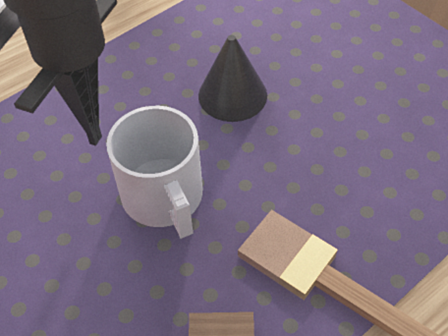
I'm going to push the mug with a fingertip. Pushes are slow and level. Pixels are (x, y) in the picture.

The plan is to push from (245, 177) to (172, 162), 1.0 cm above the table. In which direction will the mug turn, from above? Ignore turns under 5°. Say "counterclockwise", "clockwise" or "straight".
counterclockwise
